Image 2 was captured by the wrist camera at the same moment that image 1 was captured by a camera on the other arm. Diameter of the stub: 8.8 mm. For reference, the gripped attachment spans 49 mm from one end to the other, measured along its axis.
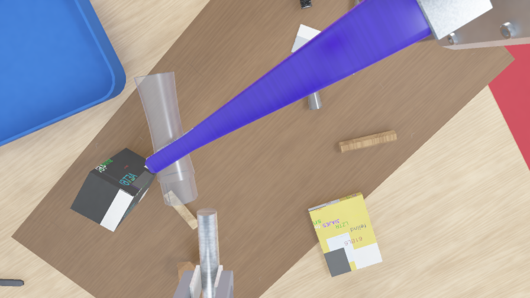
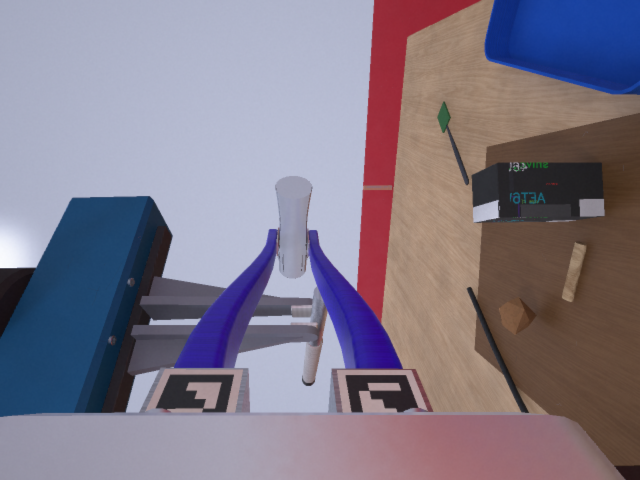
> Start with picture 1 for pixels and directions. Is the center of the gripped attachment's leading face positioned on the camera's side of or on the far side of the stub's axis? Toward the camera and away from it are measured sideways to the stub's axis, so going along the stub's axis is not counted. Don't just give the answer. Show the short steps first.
Picture 1: leading end at (181, 199), stub at (206, 211)
Picture 2: leading end at (292, 268), stub at (322, 292)
Let g be the gap along the axis, d the offset away from picture 1's camera, and s the offset to the right in picture 1
s ≈ -9.9 mm
In picture 1 it looks 5.6 mm out along the axis: 0.92 g + 0.39 d + 0.01 s = 5.6
In picture 2 it looks -16.1 mm across the axis (right is positive): 0.92 d + 0.4 s = -16.1
Solving: g = 11.8 mm, d = -13.2 mm
=> Camera's side
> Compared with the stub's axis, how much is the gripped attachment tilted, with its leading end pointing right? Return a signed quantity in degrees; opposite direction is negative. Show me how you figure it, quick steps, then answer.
Leading end at (181, 199)
30 mm back along its center line: (165, 125)
If it were straight, that would be at (175, 124)
The difference has a component of 10.6 px left
At about 2.75 px/mm, that's 10.6 / 2.75 = 3.9 mm
Its back end leans asin(3.9 / 30) = 7° that way, so its leading end points right
=> +7
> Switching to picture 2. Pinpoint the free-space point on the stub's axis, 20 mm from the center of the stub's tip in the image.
(325, 271)
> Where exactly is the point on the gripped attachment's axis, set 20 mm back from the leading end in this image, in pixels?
(293, 239)
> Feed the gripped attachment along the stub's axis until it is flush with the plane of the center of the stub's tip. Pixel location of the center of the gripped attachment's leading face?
(292, 280)
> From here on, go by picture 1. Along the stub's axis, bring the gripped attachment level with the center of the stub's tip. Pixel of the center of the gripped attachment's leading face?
(183, 227)
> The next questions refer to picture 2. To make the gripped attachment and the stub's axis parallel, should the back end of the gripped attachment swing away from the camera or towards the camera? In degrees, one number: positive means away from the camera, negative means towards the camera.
-7
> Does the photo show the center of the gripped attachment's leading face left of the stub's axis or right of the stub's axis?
Left
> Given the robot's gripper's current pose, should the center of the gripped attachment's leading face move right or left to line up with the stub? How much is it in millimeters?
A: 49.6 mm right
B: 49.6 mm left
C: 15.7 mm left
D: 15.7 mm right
D
